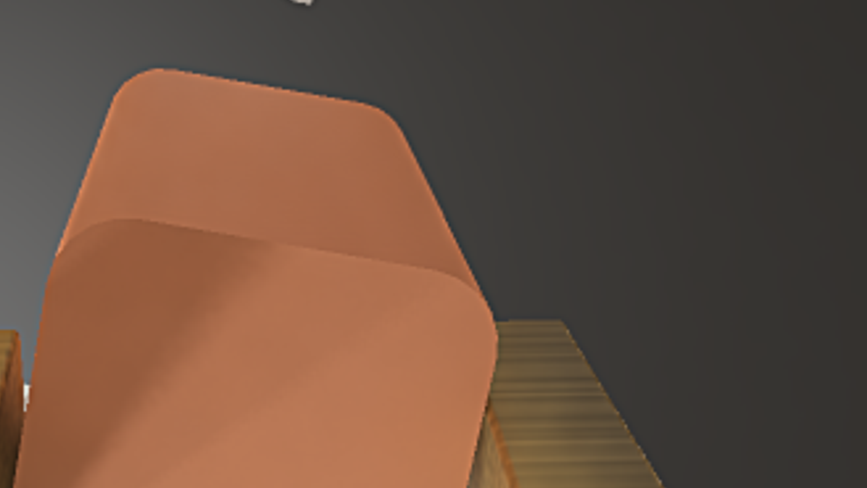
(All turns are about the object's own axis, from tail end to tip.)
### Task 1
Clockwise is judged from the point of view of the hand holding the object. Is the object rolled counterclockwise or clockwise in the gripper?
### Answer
Clockwise
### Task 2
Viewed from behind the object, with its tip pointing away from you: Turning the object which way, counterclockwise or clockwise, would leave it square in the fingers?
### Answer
Counterclockwise
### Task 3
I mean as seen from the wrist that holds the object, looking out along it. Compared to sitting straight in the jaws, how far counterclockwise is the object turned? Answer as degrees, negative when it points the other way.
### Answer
-11.2
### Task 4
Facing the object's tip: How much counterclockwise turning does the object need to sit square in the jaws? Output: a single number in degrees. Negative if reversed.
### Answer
-11.2
